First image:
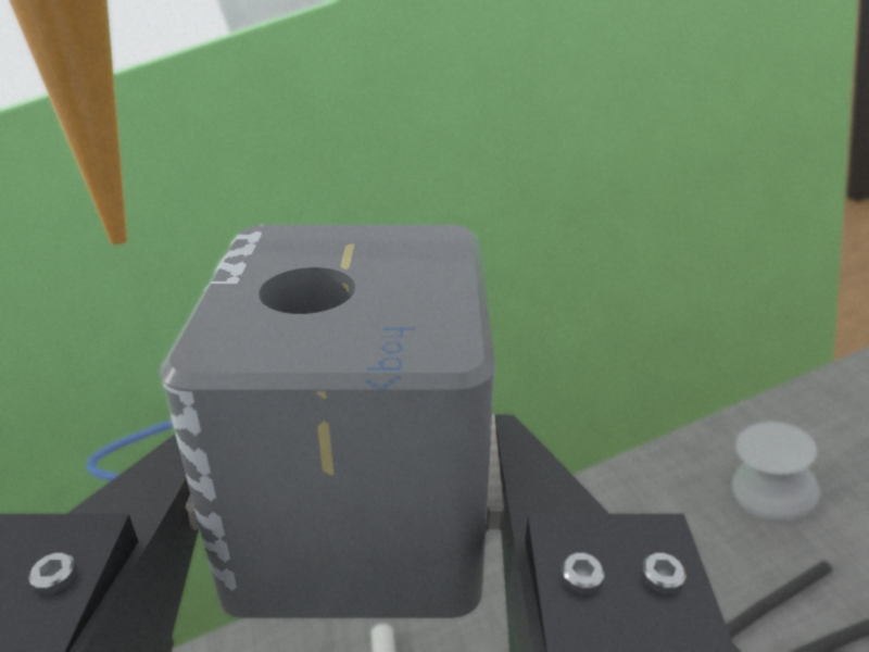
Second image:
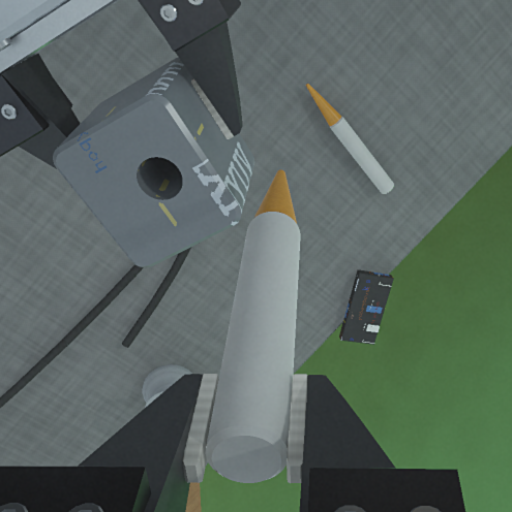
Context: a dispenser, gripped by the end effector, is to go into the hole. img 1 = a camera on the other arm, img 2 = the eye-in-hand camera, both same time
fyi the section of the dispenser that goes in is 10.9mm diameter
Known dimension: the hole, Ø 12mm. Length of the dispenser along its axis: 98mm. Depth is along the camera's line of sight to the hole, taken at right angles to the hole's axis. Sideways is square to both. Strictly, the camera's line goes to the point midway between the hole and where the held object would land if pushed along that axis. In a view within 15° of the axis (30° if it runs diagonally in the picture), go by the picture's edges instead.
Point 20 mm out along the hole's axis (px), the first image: (290, 131)

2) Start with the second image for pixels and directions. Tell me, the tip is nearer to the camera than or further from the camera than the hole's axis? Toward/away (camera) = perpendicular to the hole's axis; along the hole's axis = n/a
Nearer

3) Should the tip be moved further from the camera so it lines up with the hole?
Yes
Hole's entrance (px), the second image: (159, 178)
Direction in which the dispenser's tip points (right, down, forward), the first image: [0.00, 0.86, 0.51]
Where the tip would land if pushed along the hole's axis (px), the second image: (281, 173)
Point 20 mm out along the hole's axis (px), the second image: (141, 212)

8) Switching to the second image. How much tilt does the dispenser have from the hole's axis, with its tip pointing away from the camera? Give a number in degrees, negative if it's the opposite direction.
-1
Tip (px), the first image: (119, 241)

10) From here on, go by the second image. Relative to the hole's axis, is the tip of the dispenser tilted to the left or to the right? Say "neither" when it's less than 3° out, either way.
neither
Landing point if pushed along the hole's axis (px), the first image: (119, 242)
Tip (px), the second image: (281, 173)
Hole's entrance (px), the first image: (307, 289)
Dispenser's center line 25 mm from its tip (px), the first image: (73, 55)
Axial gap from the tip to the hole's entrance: 0.02 cm

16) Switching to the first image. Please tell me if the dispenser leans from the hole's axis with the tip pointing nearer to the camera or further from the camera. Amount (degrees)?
Nearer, 1°

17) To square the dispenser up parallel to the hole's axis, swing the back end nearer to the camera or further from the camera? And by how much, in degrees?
Nearer, 1°

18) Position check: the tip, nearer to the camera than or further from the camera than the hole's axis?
Further

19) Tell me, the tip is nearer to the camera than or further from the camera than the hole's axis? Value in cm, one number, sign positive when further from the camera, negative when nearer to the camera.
+2.26
